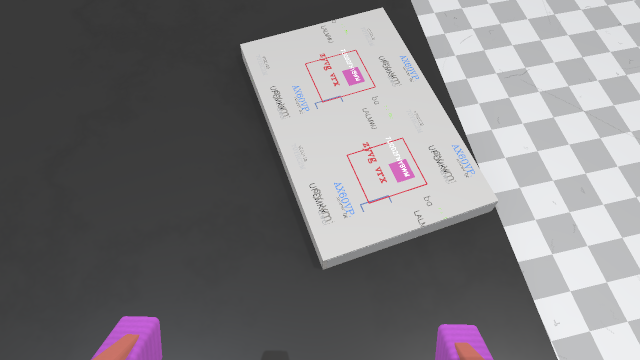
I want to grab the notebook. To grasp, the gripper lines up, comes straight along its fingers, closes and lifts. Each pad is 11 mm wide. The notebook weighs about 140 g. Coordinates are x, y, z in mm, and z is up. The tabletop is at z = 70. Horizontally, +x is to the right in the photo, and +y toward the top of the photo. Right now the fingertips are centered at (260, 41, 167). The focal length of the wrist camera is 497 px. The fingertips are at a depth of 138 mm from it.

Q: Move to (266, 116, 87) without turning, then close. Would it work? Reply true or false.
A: false

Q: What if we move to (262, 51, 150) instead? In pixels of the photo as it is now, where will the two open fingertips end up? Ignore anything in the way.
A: (186, 315) and (425, 321)

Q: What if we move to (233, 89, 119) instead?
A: (145, 241) and (331, 246)
